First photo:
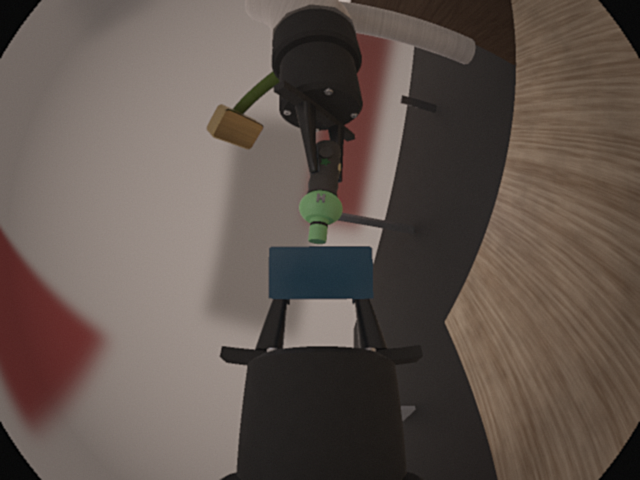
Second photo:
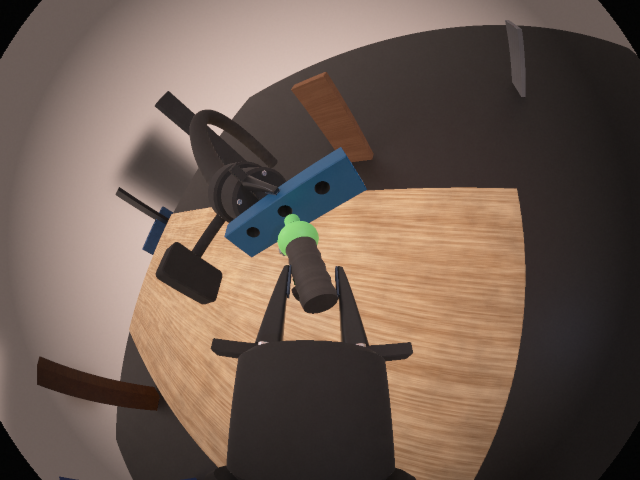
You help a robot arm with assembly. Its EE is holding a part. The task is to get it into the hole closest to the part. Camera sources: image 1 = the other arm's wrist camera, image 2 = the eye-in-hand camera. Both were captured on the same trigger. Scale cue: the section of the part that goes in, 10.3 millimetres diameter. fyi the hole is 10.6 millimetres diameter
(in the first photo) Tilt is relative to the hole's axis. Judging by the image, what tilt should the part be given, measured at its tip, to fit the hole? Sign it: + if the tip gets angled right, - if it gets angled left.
6°
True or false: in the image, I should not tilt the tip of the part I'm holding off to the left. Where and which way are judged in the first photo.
True
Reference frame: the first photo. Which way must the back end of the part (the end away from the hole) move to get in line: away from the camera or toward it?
Toward it
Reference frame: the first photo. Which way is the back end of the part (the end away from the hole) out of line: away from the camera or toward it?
Away from the camera
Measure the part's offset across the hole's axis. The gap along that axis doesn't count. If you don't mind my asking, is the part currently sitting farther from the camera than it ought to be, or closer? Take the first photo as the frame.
farther
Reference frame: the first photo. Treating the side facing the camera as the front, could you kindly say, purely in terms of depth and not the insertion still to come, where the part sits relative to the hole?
Behind it
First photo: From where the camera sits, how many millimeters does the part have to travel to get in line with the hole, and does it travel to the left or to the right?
2.6 mm, to the left
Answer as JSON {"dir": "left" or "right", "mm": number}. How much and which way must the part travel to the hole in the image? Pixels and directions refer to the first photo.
{"dir": "left", "mm": 2.6}
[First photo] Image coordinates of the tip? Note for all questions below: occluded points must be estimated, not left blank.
(317, 241)
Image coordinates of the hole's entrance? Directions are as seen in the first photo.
(312, 259)
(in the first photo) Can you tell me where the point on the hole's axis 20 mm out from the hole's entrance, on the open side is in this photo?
(312, 222)
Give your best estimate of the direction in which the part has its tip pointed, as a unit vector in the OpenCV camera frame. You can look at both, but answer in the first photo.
[-0.10, 0.95, -0.30]
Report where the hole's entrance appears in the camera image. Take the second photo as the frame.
(285, 211)
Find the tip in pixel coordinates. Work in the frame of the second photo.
(291, 219)
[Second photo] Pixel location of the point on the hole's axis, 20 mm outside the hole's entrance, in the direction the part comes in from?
(285, 229)
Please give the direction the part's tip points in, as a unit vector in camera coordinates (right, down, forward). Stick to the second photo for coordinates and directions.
[-0.29, -0.67, 0.69]
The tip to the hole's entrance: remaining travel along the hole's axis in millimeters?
10.1 mm
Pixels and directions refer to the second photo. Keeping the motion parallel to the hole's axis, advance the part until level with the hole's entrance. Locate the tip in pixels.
(291, 211)
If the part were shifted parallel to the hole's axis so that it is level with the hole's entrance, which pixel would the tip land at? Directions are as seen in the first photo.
(317, 260)
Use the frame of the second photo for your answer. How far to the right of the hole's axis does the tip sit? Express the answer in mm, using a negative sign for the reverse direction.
+4.4
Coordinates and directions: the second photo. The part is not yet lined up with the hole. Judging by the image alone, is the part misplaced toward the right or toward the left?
Toward the right
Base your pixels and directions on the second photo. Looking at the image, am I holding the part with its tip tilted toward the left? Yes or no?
Yes
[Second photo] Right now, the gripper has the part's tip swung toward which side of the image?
Left
